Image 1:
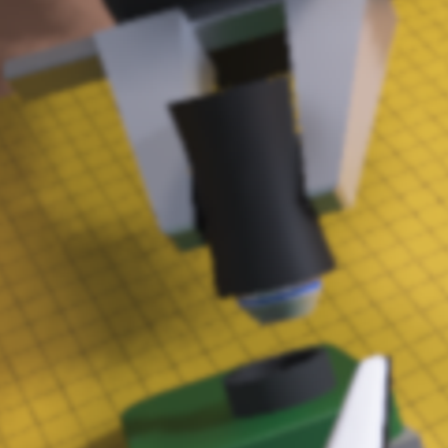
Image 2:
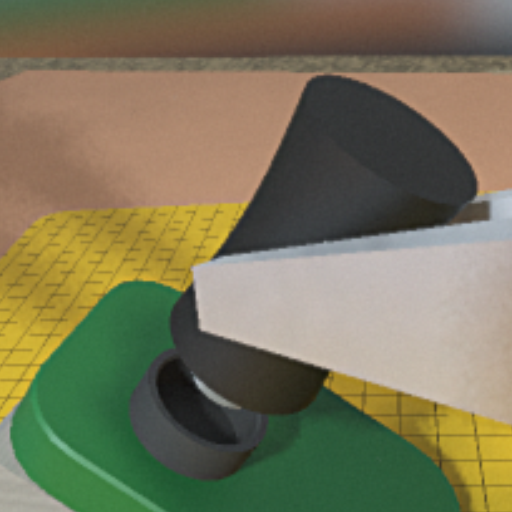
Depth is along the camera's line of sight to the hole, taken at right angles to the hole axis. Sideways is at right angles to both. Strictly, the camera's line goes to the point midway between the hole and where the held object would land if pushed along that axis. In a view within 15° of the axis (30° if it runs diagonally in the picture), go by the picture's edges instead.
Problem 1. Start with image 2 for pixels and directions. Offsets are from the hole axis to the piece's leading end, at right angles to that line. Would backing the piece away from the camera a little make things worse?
No
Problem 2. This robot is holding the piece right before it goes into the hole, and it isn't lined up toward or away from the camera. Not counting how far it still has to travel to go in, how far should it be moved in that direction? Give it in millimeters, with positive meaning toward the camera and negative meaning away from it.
-5 mm
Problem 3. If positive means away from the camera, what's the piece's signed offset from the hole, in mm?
-5 mm
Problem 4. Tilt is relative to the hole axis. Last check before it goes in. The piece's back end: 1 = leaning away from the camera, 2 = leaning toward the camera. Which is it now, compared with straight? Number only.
2
